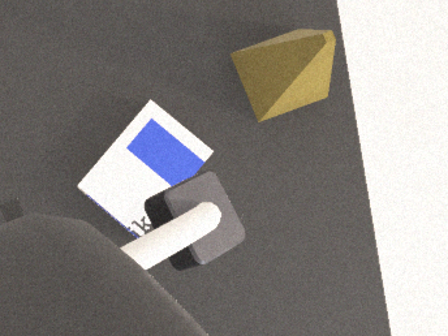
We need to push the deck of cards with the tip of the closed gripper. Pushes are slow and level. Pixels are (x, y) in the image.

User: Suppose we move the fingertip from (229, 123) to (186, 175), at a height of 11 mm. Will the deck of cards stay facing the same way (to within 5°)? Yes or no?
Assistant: No
